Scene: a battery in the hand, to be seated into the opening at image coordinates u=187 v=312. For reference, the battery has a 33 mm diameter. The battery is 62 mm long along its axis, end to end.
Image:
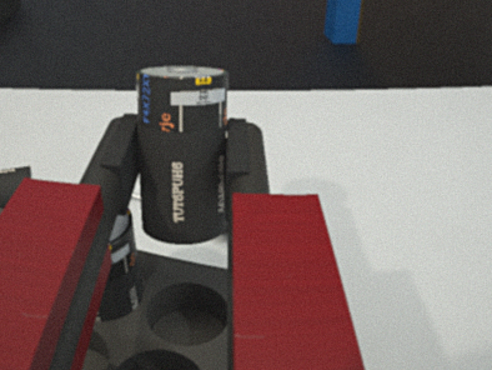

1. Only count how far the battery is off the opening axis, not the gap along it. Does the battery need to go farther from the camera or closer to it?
Closer to the camera, by 18.4 mm.
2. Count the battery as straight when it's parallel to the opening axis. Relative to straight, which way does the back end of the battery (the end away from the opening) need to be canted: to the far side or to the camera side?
Camera side
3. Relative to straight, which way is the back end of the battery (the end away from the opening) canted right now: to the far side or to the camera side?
Far side
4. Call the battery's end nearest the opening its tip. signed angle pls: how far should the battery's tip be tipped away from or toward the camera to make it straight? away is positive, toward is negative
+16°
